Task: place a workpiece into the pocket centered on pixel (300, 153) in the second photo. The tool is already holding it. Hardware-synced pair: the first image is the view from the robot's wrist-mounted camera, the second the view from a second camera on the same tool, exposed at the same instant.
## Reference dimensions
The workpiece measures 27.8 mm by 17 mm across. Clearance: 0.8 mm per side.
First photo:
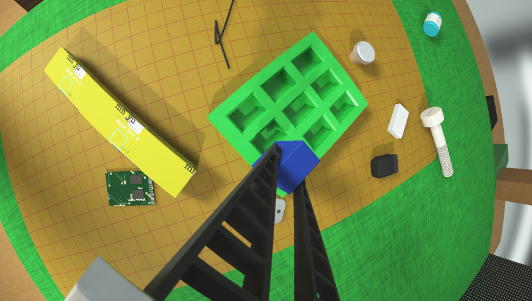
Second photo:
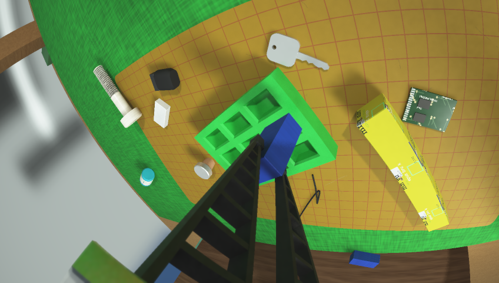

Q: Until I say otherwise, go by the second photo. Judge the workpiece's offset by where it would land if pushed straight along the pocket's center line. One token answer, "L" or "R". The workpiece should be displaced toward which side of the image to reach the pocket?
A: R
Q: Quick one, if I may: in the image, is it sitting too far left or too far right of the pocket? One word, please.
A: left
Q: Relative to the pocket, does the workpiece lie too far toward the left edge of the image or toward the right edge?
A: It lies too far toward the left edge.
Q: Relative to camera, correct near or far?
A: Far
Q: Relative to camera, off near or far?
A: Near
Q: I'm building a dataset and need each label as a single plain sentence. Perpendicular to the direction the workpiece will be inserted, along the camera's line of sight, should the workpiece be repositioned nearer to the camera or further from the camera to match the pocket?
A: It should be repositioned further from the camera.
